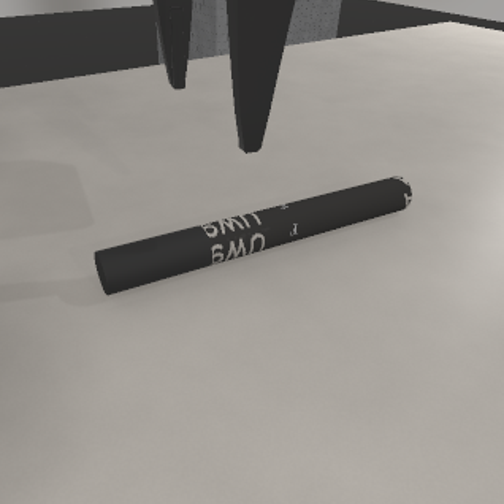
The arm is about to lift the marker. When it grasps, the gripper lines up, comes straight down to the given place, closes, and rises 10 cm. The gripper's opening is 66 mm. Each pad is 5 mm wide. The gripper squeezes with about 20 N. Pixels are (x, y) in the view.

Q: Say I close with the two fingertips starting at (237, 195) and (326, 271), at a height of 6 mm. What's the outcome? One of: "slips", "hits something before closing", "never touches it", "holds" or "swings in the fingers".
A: holds
